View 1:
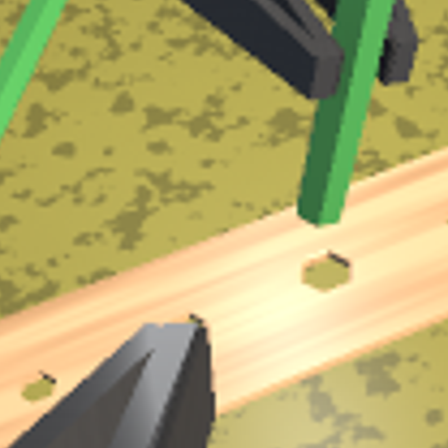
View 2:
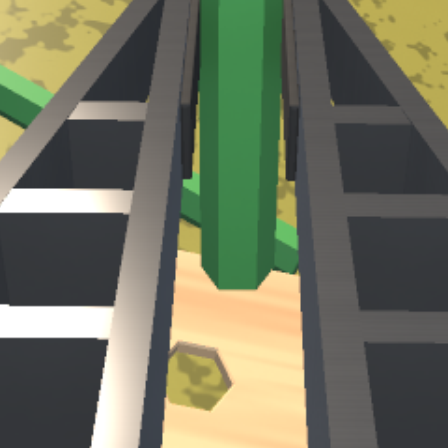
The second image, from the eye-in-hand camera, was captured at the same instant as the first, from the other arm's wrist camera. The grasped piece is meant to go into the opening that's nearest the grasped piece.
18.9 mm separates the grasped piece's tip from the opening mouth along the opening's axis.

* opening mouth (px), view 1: (325, 270)
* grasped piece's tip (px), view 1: (318, 211)
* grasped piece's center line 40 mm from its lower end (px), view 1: (359, 26)
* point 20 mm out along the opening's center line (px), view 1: (315, 194)
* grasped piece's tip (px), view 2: (237, 267)
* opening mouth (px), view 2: (194, 375)
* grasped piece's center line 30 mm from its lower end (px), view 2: (240, 62)
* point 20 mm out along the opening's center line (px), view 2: (230, 280)
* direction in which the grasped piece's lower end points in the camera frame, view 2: [-0.02, 0.85, 0.52]
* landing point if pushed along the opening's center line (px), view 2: (204, 357)
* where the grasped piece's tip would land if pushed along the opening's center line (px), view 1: (328, 283)

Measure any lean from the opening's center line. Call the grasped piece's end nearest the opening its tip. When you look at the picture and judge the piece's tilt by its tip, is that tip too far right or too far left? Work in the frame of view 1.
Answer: The tip is too far left.

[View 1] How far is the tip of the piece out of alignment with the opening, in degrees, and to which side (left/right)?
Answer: 14 degrees, left

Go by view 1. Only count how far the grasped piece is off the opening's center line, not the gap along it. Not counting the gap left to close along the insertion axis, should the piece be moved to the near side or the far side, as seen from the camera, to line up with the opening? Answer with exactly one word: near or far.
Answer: far

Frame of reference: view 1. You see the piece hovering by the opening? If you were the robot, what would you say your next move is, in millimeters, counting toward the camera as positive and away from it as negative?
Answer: -3 mm

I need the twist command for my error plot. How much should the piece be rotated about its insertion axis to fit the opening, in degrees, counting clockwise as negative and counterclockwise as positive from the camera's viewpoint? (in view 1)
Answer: -3°

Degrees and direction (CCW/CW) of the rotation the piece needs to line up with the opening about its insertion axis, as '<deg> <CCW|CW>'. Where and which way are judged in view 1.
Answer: 3 CW

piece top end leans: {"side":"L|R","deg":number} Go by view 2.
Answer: {"side":"L","deg":14}
